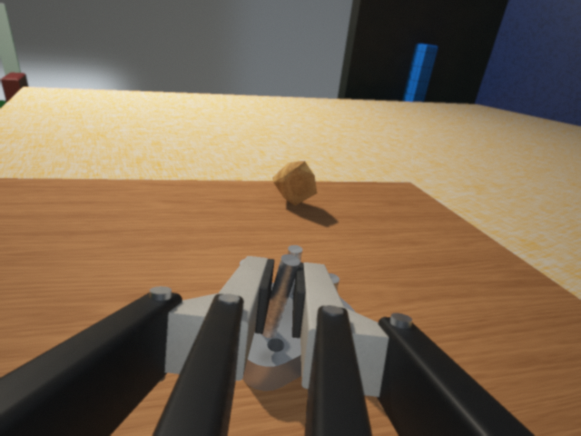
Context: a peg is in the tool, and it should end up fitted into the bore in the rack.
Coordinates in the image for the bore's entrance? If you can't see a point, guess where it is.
[275, 344]
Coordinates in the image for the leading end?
[268, 331]
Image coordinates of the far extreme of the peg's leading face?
[269, 325]
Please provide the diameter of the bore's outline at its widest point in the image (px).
18 px
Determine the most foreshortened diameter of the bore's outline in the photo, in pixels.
14 px
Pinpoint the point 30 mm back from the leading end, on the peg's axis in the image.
[288, 267]
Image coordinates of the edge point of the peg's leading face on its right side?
[277, 333]
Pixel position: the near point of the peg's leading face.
[267, 337]
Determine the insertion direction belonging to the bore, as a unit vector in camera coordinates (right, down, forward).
[-0.10, 0.89, 0.45]
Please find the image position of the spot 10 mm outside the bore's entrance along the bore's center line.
[278, 325]
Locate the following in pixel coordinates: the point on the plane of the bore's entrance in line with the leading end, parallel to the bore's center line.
[267, 344]
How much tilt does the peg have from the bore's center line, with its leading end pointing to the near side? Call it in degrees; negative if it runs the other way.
0
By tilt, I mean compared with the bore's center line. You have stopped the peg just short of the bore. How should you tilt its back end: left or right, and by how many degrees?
Left, 8°
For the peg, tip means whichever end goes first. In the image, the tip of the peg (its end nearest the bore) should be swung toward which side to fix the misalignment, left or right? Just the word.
right
